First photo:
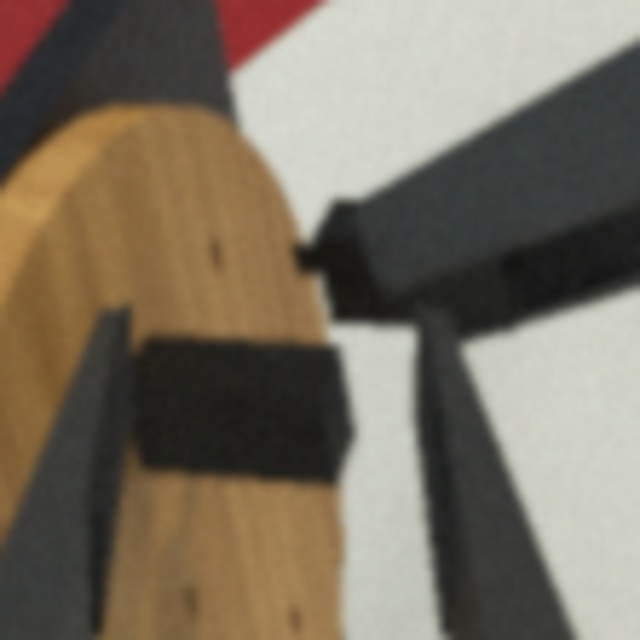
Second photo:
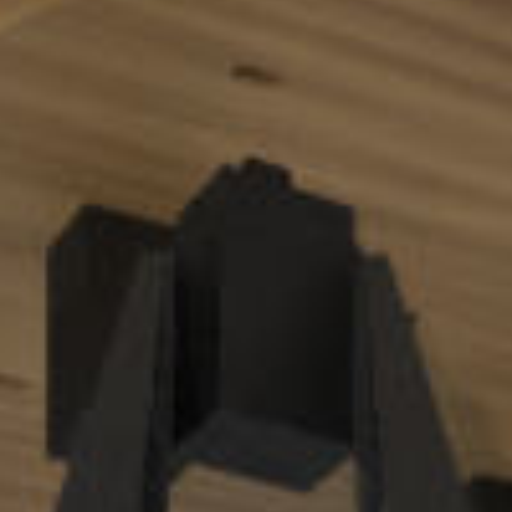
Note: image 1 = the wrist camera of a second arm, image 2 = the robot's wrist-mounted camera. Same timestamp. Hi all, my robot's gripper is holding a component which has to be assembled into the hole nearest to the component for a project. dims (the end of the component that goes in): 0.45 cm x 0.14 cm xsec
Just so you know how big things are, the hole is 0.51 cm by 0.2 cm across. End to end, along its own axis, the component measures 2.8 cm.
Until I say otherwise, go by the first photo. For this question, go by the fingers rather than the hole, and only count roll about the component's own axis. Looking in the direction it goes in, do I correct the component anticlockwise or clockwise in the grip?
anticlockwise
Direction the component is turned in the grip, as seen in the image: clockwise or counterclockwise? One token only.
clockwise
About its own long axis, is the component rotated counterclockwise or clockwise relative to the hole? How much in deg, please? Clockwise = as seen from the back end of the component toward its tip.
Can't tell exactly from this view: probably between 29 degrees clockwise and 6 degrees counterclockwise. I'd look again from closer, or from another side.
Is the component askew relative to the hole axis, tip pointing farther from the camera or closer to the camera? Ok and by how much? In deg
5 degrees farther
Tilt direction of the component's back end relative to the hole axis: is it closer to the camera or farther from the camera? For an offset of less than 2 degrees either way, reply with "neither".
closer
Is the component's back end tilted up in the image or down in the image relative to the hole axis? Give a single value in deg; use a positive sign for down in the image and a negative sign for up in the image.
0
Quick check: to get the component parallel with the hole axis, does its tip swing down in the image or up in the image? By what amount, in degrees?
0 degrees
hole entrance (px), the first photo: (216, 256)
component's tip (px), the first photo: (295, 258)
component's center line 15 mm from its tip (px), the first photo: (412, 264)
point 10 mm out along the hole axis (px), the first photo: (293, 259)
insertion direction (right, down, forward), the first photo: [-0.95, 0.00, 0.31]
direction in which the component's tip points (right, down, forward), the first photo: [-0.92, 0.01, 0.39]
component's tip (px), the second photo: (266, 166)
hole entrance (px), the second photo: (257, 78)
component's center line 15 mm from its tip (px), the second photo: (264, 315)
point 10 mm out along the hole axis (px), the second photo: (265, 165)
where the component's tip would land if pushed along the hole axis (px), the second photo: (259, 76)
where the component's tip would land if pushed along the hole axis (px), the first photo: (216, 255)
